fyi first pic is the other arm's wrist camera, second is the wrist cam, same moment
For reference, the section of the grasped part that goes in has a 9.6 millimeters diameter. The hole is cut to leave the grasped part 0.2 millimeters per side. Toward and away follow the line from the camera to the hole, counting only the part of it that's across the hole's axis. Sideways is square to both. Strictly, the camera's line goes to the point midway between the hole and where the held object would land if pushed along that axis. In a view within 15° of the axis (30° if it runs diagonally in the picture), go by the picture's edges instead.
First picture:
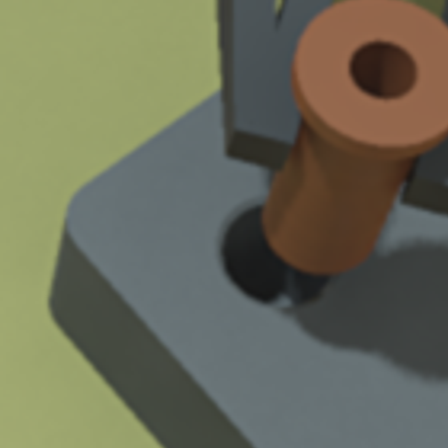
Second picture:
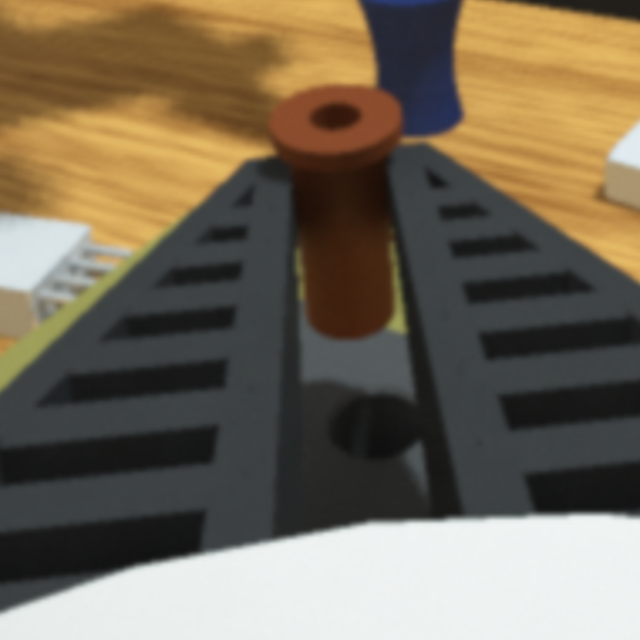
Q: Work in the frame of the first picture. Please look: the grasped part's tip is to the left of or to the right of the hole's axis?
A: right
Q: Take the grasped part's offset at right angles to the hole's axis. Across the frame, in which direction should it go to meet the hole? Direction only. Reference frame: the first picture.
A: left
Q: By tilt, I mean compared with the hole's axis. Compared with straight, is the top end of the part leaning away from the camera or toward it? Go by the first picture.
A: Away
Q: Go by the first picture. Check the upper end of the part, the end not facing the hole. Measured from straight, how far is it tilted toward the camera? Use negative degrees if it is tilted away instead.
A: -3°
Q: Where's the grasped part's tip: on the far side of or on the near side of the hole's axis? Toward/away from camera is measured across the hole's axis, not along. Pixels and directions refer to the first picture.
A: near side
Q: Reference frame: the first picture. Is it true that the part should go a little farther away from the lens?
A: Yes
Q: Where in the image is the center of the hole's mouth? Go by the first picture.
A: (279, 251)
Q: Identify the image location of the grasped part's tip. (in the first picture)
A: (320, 222)
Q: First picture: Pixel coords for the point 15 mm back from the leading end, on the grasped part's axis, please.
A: (358, 130)
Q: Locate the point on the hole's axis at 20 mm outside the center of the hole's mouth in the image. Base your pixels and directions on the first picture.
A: (321, 147)
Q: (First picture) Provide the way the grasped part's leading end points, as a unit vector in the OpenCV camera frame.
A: [-0.03, 0.43, 0.90]
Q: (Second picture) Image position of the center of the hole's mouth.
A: (377, 421)
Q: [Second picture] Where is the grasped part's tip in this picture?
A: (350, 309)
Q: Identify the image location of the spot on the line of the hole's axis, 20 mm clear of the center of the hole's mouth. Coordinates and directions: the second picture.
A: (365, 265)
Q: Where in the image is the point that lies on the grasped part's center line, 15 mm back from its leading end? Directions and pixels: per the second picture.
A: (341, 191)
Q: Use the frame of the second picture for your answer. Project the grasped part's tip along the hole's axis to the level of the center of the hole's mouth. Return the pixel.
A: (358, 405)
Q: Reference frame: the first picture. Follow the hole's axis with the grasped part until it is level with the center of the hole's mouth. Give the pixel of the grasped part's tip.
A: (293, 284)
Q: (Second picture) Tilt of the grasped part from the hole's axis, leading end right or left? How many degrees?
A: 0°
